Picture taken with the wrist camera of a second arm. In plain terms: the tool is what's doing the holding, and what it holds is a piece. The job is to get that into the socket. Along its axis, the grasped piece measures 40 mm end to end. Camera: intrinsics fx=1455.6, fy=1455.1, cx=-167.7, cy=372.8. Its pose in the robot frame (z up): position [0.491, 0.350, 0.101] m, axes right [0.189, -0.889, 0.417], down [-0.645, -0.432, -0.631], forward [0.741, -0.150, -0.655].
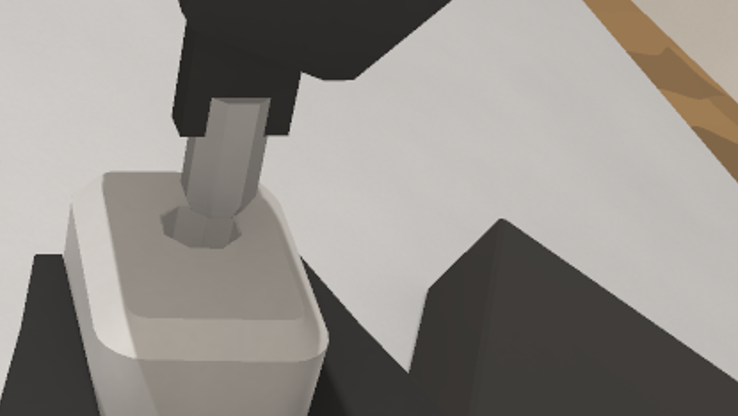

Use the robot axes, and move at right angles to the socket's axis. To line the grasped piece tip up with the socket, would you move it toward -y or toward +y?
+y
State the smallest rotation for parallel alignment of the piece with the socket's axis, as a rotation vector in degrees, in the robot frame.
[1, -4, 2]
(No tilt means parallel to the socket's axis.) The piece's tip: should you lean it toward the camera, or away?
away
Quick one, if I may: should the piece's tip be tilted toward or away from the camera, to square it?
Away
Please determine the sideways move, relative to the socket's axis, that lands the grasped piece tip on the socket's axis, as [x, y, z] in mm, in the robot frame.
[-1.9, 0.9, -0.4]
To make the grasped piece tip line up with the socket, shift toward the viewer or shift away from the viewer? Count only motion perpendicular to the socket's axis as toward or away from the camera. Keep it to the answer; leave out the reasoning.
toward
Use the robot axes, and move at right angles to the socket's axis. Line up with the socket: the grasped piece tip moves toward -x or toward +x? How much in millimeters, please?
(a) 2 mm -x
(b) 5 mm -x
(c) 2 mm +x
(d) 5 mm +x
a
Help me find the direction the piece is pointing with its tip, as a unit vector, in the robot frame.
[-0.07, -0.44, -0.90]
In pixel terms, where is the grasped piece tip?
(215, 205)
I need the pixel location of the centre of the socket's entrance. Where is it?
(200, 225)
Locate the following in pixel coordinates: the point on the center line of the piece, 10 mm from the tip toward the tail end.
(237, 80)
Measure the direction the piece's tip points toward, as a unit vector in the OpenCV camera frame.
[0.00, 0.80, 0.60]
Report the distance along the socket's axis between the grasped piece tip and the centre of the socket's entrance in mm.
1 mm
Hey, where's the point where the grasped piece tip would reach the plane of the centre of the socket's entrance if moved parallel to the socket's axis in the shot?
(213, 212)
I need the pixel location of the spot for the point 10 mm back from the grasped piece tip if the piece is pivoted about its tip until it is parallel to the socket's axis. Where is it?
(240, 85)
